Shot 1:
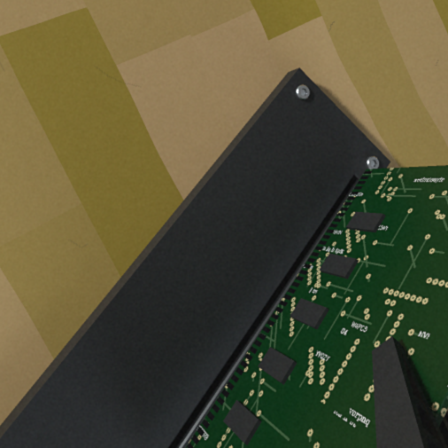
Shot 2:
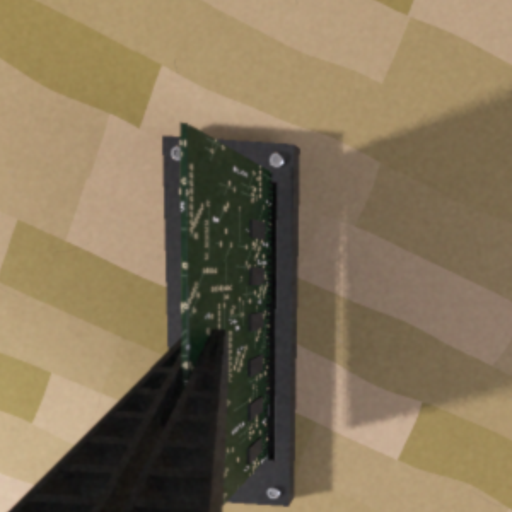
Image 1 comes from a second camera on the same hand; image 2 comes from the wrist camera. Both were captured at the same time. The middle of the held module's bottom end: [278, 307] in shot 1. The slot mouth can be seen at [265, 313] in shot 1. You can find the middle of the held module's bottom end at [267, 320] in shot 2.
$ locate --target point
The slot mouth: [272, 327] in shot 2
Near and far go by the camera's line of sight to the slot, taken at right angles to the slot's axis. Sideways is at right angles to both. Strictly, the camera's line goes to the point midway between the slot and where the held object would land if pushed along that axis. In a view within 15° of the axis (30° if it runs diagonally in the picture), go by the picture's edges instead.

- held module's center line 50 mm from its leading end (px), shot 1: [404, 361]
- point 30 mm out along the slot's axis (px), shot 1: [321, 343]
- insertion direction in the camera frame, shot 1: [-0.41, 0.12, 0.90]
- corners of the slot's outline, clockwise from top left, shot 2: [269, 186], [276, 187], [274, 455], [267, 455]
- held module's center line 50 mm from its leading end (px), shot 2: [207, 338]
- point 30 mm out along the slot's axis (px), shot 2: [240, 340]
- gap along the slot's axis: 5 mm
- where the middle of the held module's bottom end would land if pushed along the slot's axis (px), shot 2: [271, 318]
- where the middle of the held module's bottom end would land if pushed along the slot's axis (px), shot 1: [271, 303]
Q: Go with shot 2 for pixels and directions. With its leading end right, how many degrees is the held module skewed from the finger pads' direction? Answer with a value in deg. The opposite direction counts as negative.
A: 1
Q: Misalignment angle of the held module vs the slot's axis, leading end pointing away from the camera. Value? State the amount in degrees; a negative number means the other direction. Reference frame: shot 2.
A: 1
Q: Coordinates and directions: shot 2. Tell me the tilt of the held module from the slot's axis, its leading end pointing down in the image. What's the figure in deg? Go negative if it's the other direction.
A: 1
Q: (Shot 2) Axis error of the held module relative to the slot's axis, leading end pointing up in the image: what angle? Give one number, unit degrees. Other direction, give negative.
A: -1
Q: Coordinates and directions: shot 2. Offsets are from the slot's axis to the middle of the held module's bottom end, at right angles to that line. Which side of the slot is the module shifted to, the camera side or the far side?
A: The camera side, 1 mm.
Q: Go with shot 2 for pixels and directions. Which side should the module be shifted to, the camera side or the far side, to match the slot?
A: The far side, 1 mm.
